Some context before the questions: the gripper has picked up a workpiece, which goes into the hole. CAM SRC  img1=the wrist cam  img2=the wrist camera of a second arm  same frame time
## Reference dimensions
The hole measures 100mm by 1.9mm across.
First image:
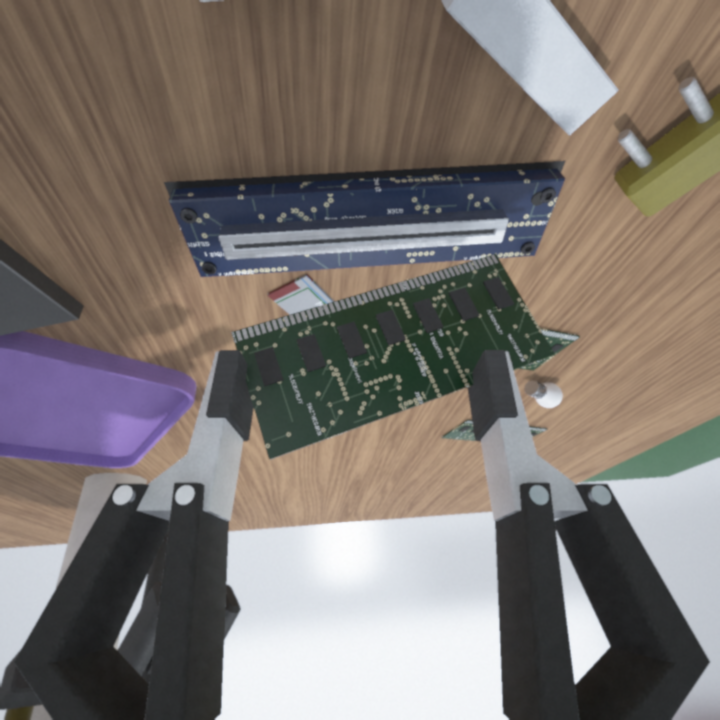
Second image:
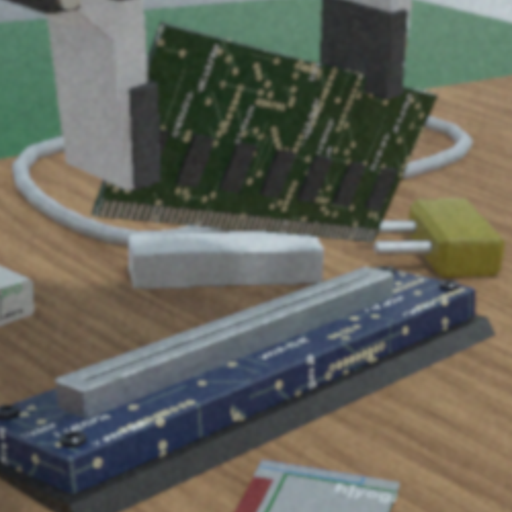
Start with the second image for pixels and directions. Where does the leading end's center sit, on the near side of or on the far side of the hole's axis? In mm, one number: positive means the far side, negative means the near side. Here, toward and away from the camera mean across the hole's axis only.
-3.2

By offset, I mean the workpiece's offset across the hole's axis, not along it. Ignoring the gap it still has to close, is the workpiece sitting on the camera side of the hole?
Yes

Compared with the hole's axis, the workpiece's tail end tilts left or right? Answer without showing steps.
right

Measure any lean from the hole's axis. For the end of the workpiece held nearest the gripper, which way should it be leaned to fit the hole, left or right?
left

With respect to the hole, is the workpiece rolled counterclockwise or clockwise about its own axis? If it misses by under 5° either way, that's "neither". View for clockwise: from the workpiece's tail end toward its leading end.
neither

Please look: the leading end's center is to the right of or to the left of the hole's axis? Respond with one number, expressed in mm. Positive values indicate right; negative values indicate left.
3.0

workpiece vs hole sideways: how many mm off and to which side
3.0 mm, right
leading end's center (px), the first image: [372, 290]
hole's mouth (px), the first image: [366, 239]
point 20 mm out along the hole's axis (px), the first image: [371, 273]
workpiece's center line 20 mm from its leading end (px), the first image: [394, 339]
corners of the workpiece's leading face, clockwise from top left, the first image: [239, 329], [489, 255], [488, 257], [240, 331]
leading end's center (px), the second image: [249, 230]
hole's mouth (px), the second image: [242, 320]
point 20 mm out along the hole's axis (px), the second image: [238, 243]
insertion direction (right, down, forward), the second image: [0.02, 0.94, 0.35]
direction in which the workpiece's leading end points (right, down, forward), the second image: [-0.39, 0.87, 0.31]
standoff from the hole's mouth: 24.1 mm
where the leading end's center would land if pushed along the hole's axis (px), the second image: [254, 323]
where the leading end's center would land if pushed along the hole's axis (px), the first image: [366, 249]

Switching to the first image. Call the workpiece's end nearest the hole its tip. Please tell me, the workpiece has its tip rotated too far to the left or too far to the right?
Too far to the left.

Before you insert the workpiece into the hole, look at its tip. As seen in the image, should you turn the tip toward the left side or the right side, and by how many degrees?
The right side, 14 degrees
